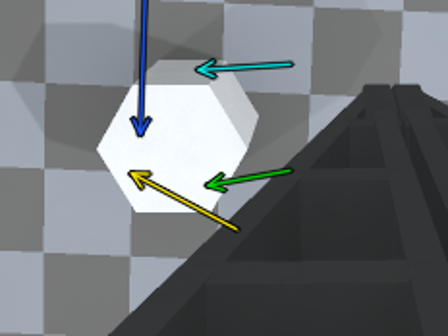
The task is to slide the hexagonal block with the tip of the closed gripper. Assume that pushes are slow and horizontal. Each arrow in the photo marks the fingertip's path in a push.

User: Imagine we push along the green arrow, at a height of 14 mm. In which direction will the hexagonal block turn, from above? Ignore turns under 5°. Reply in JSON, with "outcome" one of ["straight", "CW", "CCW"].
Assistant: {"outcome": "CW"}
